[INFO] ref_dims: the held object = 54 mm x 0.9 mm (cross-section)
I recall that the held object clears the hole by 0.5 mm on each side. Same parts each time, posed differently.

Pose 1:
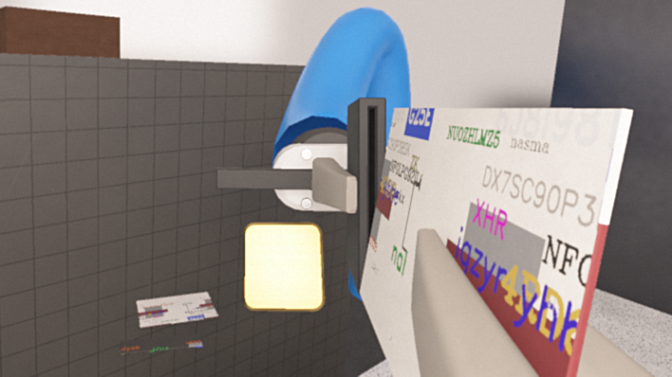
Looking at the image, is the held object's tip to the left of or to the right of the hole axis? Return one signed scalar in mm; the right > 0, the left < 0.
0.0

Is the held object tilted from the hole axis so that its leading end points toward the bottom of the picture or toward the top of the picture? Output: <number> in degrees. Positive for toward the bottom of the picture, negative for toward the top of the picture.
-4

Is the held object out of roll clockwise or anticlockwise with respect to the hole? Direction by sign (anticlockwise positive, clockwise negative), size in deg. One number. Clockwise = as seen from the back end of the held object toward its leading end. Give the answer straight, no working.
-10

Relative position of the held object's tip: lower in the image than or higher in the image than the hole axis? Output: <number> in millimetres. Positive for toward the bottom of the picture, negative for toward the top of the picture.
0.0

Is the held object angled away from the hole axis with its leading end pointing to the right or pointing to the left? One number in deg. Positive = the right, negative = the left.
-2
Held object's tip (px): x=378, y=201

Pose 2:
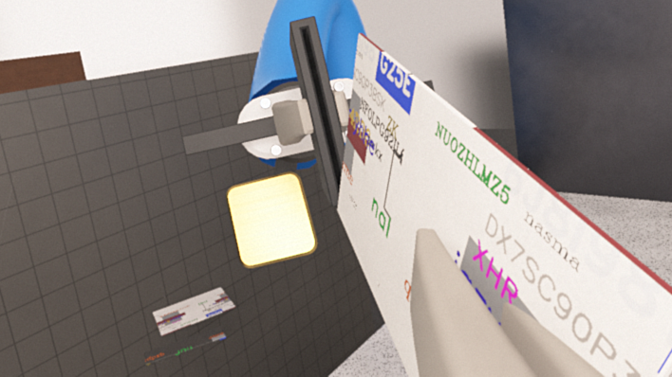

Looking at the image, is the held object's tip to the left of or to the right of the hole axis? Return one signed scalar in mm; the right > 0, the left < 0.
5.3

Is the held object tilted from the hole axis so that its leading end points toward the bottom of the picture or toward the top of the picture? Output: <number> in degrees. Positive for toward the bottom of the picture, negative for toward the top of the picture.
-26

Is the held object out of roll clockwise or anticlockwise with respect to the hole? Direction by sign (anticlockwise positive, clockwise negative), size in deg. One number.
-14

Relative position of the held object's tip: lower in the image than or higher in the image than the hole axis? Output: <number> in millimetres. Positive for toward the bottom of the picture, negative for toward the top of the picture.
6.0

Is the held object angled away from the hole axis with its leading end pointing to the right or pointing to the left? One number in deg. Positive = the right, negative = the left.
-9
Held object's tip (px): x=348, y=129

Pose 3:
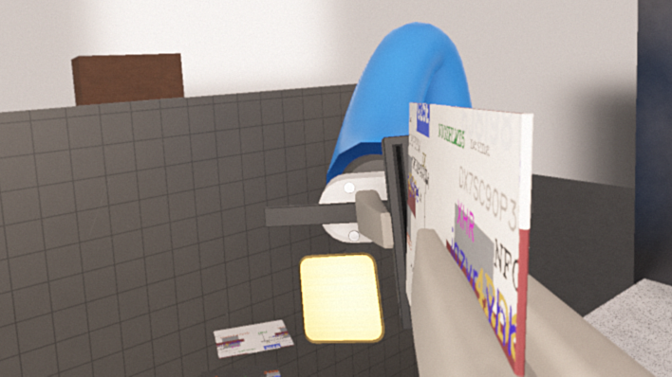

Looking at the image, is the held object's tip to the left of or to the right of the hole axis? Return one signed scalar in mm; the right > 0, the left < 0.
-0.1

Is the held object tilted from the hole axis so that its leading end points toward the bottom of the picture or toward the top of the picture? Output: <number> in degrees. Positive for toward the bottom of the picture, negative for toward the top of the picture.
-6

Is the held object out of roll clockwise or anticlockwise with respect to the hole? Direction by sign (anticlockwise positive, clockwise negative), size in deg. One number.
-6

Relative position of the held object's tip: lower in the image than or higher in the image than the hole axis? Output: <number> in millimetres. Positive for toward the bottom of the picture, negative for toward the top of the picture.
-12.6

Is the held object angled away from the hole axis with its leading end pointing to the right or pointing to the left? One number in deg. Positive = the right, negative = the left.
-2
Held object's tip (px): x=409, y=198

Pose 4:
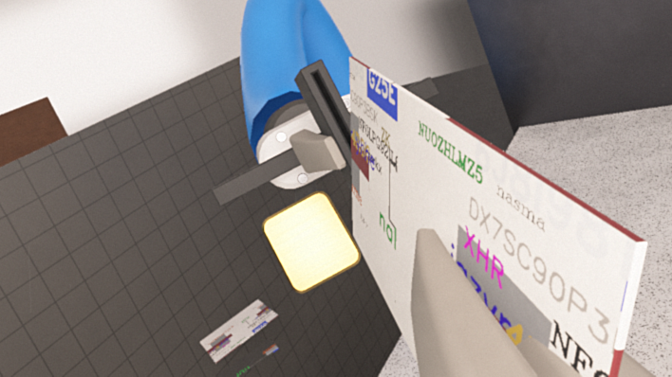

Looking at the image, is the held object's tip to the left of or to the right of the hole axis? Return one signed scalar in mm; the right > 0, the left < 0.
-4.5

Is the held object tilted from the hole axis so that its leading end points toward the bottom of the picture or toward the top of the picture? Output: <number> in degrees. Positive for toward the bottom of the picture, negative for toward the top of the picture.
-18

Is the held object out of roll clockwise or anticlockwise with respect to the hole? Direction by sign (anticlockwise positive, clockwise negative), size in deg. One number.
-22

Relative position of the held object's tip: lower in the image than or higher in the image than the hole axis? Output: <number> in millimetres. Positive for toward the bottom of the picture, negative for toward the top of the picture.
0.2

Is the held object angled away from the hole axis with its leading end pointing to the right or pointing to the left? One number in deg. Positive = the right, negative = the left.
-6
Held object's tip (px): x=352, y=151

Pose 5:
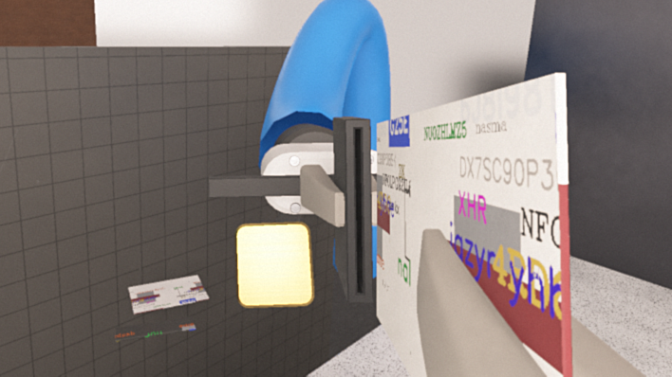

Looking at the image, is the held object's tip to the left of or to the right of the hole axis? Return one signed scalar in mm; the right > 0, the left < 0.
1.9

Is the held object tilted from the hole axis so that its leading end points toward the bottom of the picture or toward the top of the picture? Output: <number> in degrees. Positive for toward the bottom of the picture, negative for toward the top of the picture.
5

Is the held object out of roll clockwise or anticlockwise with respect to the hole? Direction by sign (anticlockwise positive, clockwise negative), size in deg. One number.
-2

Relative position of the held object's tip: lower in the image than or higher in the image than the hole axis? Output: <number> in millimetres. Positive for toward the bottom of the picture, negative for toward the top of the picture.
-3.0

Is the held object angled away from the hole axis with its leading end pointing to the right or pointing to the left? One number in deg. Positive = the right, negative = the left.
0
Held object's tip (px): x=378, y=218

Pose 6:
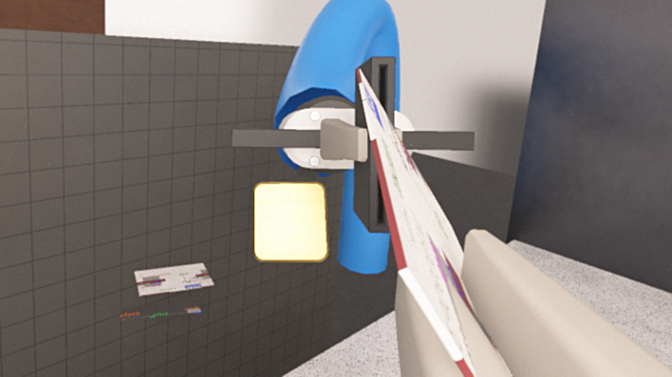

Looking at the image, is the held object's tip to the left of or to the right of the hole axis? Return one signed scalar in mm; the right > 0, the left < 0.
0.0

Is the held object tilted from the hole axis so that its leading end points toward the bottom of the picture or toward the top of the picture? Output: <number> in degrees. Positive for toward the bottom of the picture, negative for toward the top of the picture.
-18

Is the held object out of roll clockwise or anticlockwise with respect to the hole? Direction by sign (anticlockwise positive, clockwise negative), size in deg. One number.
31

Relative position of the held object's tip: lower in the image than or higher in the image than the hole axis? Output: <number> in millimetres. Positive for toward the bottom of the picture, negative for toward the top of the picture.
-0.1

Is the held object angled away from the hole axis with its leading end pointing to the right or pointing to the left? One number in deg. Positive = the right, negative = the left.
6
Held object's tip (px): x=405, y=150

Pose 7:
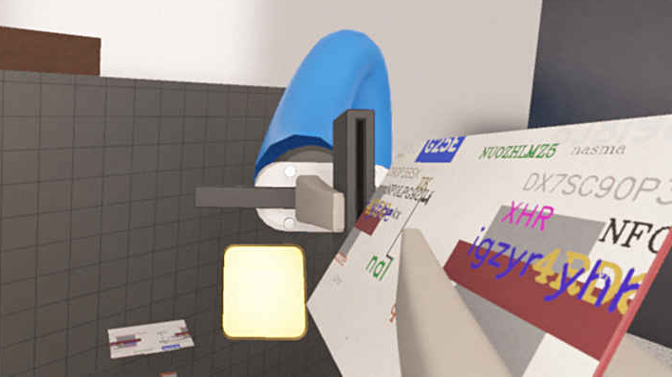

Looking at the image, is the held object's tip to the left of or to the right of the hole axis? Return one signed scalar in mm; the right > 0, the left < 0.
-1.3

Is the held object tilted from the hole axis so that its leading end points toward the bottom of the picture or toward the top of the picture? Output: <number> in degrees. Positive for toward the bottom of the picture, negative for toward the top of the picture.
0

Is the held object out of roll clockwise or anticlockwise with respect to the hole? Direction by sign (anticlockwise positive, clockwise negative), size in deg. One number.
-32

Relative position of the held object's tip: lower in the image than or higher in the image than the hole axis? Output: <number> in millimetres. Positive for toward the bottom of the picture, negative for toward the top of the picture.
2.1

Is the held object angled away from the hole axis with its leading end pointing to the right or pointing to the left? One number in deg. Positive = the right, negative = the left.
-7
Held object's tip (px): x=358, y=222

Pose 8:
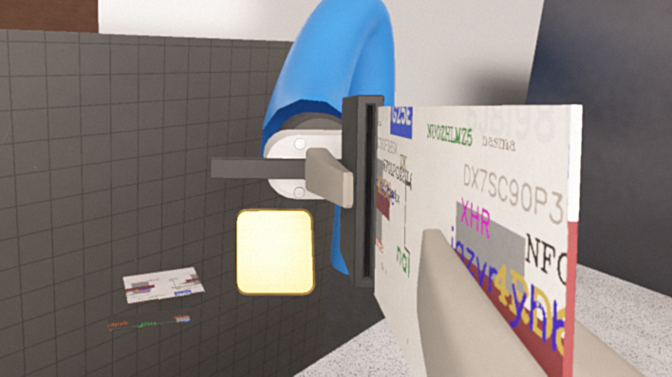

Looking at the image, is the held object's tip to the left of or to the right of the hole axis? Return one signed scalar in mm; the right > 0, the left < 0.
0.0

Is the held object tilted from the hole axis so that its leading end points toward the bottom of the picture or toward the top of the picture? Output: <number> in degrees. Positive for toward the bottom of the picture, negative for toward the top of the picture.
0

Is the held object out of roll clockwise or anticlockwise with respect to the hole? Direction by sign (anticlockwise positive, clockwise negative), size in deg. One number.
0

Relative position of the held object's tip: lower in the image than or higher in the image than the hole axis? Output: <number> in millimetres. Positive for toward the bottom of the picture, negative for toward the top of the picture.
0.0

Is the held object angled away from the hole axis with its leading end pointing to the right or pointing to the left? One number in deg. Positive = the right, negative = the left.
0
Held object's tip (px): x=377, y=201
